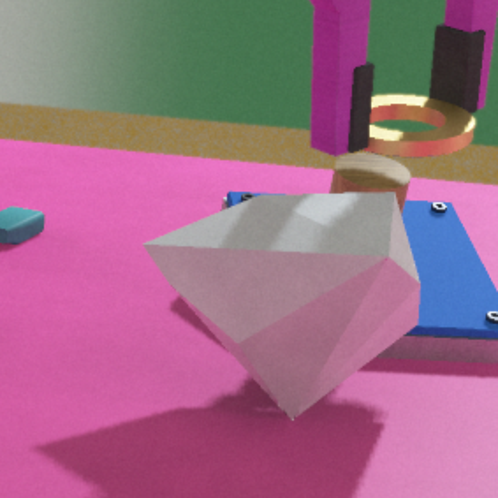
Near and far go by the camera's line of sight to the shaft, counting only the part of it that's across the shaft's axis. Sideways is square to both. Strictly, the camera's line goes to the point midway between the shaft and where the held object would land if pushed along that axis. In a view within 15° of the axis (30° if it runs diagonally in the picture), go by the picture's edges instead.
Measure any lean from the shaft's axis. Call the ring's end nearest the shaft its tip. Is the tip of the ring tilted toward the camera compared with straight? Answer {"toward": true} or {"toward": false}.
{"toward": true}
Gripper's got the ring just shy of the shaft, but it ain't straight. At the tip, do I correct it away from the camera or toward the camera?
Away
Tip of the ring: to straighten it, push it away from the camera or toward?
Away
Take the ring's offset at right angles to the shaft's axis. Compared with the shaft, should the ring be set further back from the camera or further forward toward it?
Further forward
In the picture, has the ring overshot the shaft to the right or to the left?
It has overshot to the right.
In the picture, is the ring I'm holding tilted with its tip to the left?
No
